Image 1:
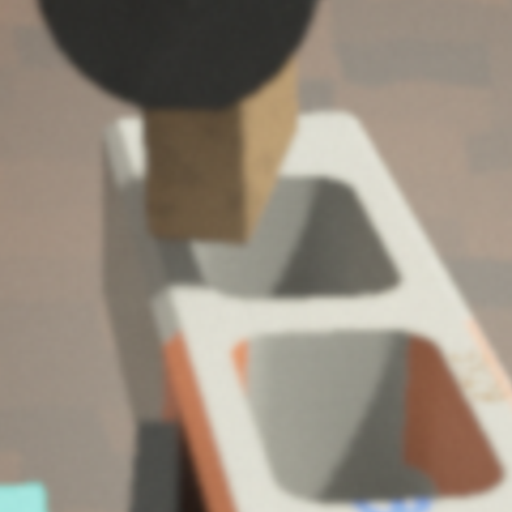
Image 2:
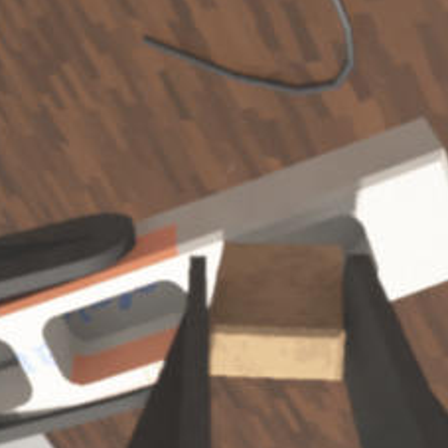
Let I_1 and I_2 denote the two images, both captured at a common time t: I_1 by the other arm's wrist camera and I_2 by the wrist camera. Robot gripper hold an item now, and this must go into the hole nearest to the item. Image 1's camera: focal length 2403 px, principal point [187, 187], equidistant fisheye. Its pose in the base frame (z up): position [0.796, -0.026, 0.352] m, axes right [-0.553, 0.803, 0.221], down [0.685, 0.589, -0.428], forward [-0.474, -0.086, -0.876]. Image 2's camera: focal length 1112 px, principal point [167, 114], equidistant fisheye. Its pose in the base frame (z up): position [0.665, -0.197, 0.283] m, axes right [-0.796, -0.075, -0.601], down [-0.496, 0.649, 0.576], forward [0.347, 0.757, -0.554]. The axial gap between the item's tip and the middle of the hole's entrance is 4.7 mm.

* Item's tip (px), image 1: [226, 189]
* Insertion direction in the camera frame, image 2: [0.01, -0.32, 0.95]

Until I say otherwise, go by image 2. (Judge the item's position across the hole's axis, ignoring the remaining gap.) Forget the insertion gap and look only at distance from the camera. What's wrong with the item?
Too close to the camera.

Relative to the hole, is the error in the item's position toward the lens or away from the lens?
Toward the lens
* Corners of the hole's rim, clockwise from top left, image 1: [169, 178], [346, 172], [413, 295], [212, 303]
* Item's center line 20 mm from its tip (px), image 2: [276, 317]
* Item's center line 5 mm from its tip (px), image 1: [223, 133]

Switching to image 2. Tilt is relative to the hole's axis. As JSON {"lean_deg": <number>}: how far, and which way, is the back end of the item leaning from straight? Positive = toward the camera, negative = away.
{"lean_deg": 3.2}

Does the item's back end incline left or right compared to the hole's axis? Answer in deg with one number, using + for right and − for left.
-6.6
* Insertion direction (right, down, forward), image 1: [-0.01, 0.94, 0.35]

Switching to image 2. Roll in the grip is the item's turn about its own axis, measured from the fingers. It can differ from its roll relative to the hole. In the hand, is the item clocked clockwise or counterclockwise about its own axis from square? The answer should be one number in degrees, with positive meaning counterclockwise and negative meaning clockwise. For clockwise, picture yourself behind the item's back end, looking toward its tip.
+0.2
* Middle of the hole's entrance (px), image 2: [297, 273]
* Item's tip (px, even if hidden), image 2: [281, 263]
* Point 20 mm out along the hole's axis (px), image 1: [290, 0]
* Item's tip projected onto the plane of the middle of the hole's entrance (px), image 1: [225, 243]

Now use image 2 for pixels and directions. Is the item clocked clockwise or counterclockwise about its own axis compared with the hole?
Clockwise
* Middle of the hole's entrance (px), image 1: [284, 233]
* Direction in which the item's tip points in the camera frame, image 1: [0.05, 0.89, 0.46]
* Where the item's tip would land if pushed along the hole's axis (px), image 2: [279, 251]
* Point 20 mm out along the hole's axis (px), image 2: [310, 329]
